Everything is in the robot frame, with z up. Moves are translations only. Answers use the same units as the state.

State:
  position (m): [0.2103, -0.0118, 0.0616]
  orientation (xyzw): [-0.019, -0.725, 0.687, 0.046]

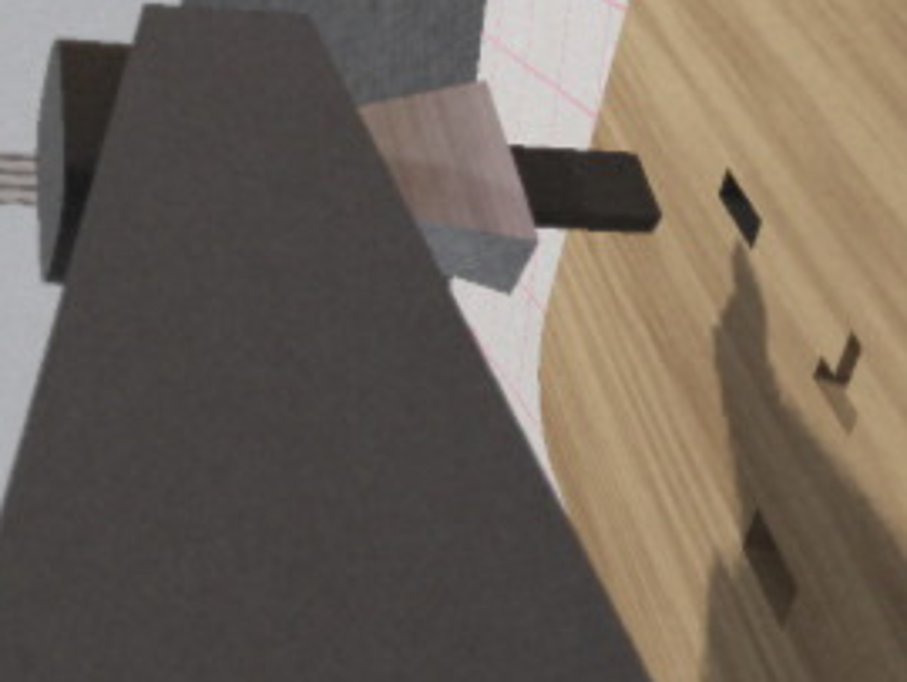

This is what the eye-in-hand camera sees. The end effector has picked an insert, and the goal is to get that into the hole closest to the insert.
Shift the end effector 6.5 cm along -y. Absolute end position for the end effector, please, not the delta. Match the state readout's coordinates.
[0.2103, -0.0768, 0.0616]
